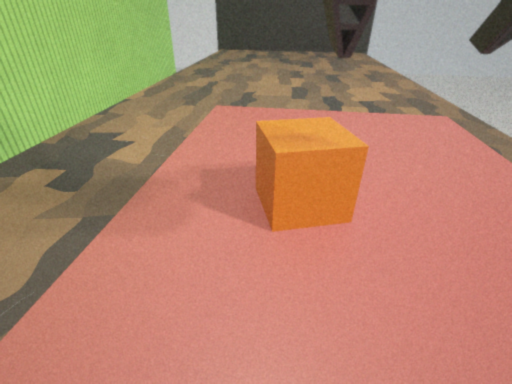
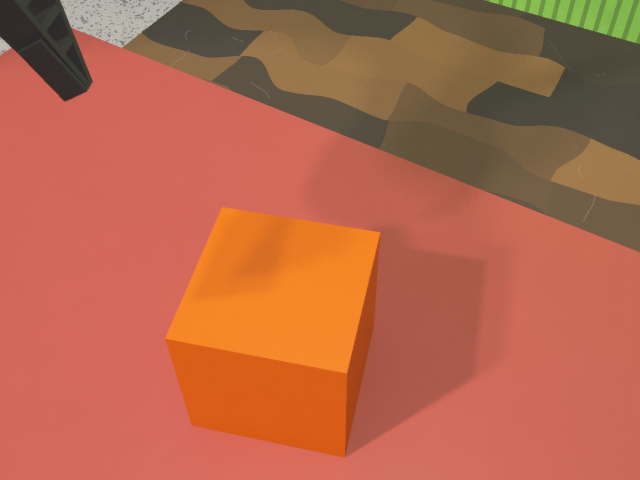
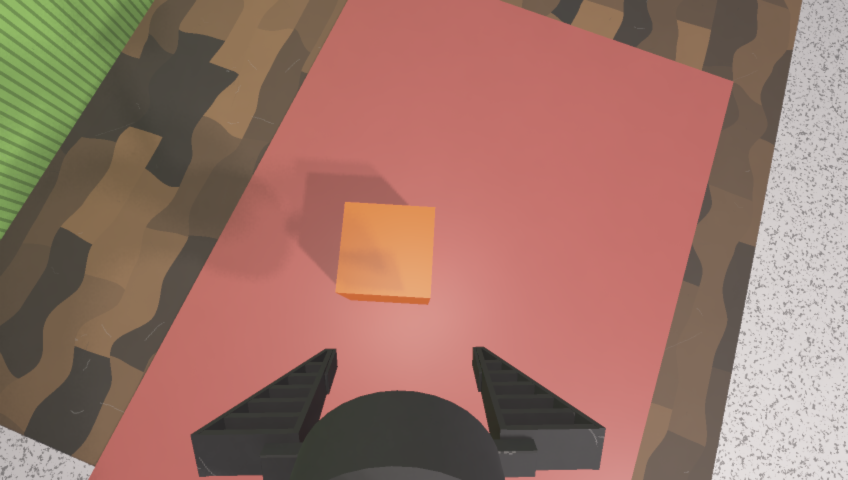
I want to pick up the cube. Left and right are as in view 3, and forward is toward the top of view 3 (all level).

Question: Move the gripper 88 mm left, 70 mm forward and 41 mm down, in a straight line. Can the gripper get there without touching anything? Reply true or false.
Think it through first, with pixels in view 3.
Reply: Path of the gripper's tip: (404, 356) to (263, 234)
Height above the table: 120 mm to 79 mm
Nothing is in the way.
Answer: true

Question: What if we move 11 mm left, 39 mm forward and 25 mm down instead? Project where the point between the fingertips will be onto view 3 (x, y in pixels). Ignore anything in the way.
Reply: (386, 281)

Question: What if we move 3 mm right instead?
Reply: (411, 356)

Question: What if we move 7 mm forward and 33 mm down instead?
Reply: (406, 339)

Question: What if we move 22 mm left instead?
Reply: (359, 356)
